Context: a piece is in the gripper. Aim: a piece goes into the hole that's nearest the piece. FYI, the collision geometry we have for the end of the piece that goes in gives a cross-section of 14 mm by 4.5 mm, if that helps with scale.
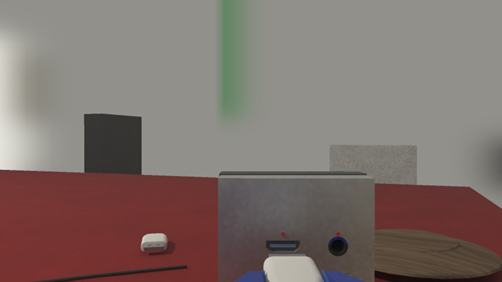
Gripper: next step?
It's lined up and straight, so push it straight in.
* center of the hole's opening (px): [283, 246]
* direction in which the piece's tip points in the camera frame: [0.00, 0.00, 1.00]
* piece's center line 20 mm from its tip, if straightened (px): [291, 277]
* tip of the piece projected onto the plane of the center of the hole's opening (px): [283, 246]
